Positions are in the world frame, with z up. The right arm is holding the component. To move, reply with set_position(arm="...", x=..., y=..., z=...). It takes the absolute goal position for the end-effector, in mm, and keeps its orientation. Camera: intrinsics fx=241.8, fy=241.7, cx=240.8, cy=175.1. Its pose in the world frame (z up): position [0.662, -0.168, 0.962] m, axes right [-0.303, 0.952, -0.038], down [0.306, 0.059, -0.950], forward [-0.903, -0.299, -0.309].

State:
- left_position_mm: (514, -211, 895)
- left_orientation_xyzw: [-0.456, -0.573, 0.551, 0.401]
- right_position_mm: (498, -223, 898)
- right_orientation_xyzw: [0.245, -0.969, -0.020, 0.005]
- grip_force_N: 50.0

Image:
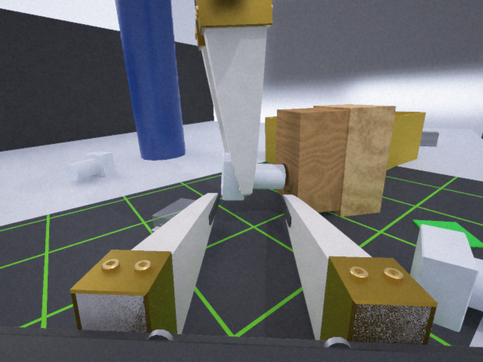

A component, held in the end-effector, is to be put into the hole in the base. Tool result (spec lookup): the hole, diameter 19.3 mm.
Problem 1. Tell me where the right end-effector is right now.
(498, -223, 898)

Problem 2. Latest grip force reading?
50.0 N
